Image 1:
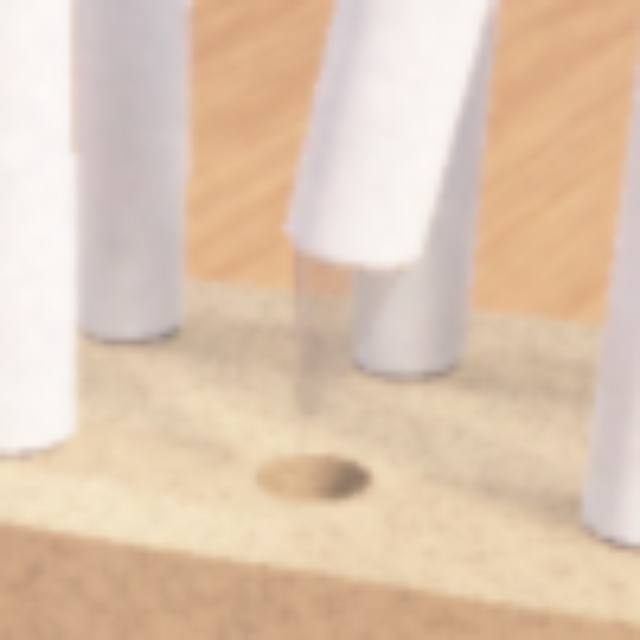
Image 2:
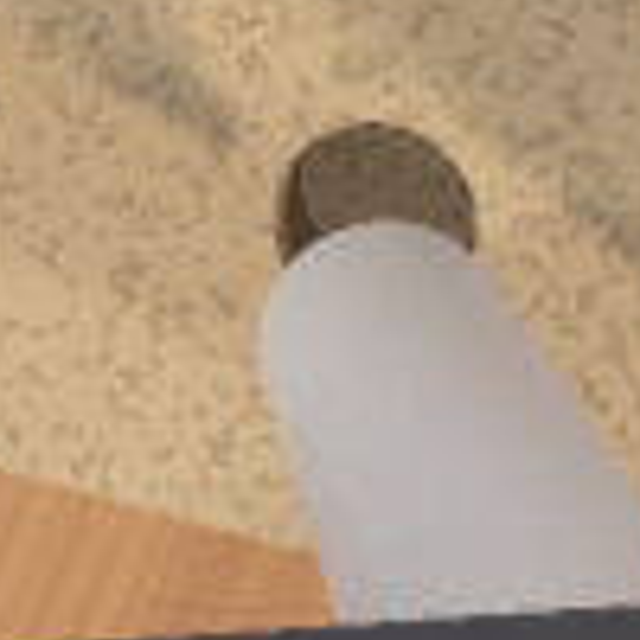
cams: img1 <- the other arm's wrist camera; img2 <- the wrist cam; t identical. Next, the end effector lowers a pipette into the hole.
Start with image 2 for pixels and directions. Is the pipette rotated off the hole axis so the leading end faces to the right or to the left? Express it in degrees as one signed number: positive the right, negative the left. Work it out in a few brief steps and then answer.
Leading end at (352, 276)
50 mm back along its center line: (471, 525)
If it were straight, that would be at (245, 516)
The difference has a component of 223.6 px to the right
At about 25.56 px/mm, that's 223.6 / 25.56 = 8.7 mm
Its tail end leans asin(8.7 / 50) = 10° that way, so its leading end points to the left
=> -10

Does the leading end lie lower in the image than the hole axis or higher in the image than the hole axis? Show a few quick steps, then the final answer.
Leading end at (352, 276), hole at (375, 224)
Gap along the axis ≈ 7.3 mm
Pushed straight in, it lands at (363, 251)
Its miss has a component of 26.4 px toward the bottom of the picture
Scale that way ≈ 17.99 px/mm
Offset = 26.4 / 17.99 = 1.5 mm
=> lower

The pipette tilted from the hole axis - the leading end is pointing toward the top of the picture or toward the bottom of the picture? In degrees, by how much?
1° up
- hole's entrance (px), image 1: (313, 478)
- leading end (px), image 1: (309, 413)
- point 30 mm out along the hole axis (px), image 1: (330, 167)
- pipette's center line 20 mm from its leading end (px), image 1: (360, 207)
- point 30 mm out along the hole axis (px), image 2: (325, 336)
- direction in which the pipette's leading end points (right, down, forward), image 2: [-0.22, -0.24, 0.94]
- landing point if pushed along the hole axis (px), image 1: (306, 484)
